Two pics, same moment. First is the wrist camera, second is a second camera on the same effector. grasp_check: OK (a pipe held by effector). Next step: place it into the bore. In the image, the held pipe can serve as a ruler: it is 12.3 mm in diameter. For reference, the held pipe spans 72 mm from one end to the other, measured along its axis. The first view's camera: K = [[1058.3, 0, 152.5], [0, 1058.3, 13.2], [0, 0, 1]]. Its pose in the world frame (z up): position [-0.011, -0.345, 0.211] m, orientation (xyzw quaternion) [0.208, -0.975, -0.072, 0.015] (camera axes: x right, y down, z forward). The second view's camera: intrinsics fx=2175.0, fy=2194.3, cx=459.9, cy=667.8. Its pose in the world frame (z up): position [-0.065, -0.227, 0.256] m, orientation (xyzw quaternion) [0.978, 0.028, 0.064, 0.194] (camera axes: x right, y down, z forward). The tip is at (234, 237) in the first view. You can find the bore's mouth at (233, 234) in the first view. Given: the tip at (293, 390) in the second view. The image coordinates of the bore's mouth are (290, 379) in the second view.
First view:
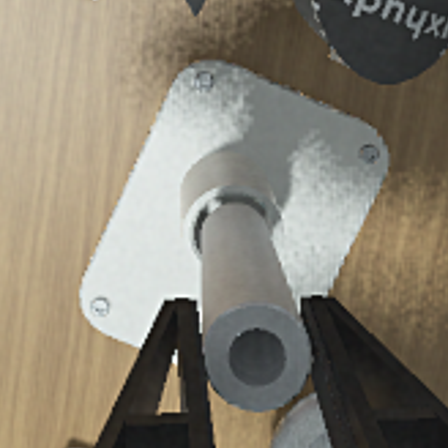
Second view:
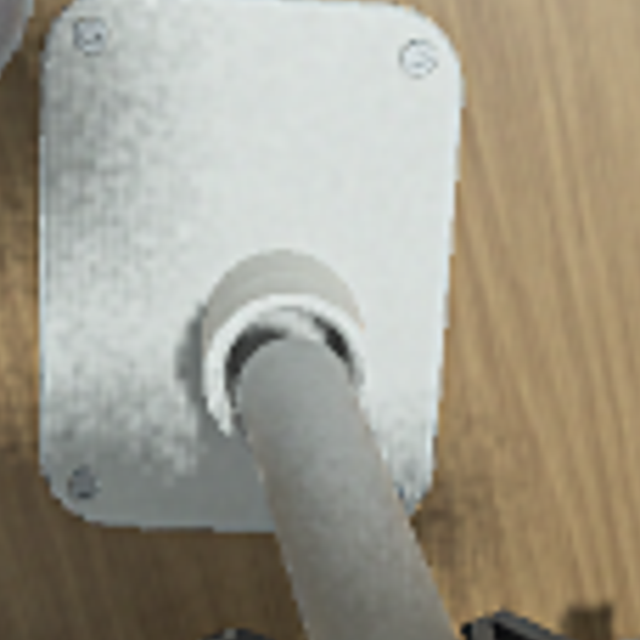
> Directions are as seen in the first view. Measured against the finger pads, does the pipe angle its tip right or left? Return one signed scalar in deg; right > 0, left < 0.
3

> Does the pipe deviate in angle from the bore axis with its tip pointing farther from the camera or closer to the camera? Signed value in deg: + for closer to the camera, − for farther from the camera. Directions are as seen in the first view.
-10

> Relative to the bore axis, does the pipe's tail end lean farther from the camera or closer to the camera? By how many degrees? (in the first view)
closer, 10 degrees
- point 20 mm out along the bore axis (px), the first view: (242, 277)
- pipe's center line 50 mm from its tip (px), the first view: (247, 306)
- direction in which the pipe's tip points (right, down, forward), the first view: [0.04, 0.03, 1.00]
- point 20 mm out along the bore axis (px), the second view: (299, 431)
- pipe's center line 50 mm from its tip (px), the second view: (375, 620)
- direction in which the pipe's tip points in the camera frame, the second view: [-0.21, -0.51, 0.84]
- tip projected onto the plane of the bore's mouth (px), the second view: (292, 383)
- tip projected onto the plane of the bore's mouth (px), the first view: (233, 231)

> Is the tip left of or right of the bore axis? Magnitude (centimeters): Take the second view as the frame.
right, 0.01 cm
